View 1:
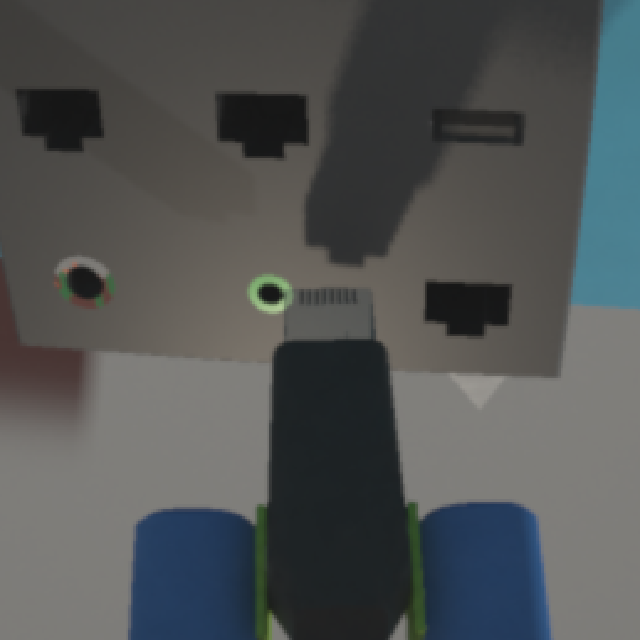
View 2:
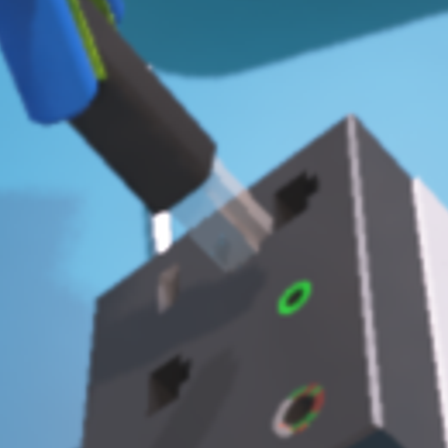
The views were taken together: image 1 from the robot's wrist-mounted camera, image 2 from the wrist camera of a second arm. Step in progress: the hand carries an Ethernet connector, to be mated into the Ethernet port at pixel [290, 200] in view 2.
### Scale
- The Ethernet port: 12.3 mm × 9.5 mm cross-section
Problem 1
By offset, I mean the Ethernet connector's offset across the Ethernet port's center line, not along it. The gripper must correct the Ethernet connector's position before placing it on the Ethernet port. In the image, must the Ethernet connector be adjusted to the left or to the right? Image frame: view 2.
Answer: To the right

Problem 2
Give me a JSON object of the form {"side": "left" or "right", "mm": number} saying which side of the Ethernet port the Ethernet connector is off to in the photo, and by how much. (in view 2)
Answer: {"side": "left", "mm": 10.6}

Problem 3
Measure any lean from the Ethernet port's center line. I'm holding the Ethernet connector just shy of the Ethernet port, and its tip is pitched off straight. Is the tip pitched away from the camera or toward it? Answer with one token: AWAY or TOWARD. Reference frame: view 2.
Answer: TOWARD

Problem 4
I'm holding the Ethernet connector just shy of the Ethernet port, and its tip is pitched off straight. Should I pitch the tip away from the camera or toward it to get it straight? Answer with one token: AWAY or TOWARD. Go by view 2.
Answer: AWAY

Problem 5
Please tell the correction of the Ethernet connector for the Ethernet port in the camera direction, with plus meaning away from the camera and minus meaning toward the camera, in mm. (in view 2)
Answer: +16.4 mm
